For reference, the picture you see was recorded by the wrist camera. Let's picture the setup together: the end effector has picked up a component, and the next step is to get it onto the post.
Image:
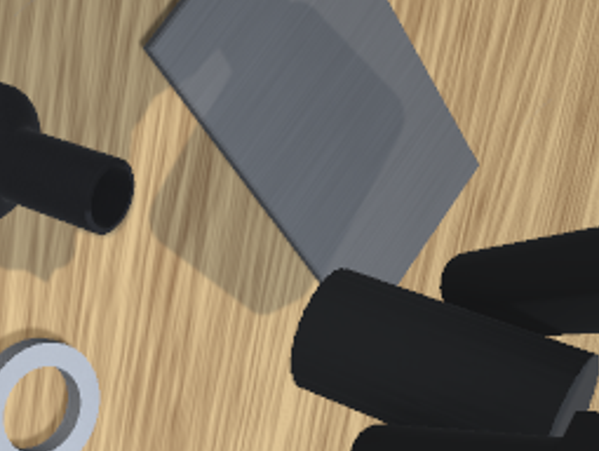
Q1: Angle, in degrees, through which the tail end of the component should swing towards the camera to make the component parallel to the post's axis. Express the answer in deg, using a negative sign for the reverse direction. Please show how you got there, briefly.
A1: If it were straight, the component would be seen about 68° from end-on
It's seen about 68° from end-on
Its tail end leans 68 - 68 = 0°
Answer: 0

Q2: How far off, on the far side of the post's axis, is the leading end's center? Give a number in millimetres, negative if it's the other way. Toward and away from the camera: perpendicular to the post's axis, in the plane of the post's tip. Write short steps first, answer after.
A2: Leading end at (323, 328), post at (111, 197)
Gap along the axis ≈ 35.3 mm
Pushed straight on, it lands at (86, 239)
Its miss has a component of 9.4 px towards the camera
Scale that way ≈ 4.3 px/mm
Offset = 9.4 / 4.3 = 2.2 mm
Answer: -2.2
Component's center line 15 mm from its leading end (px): (445, 374)
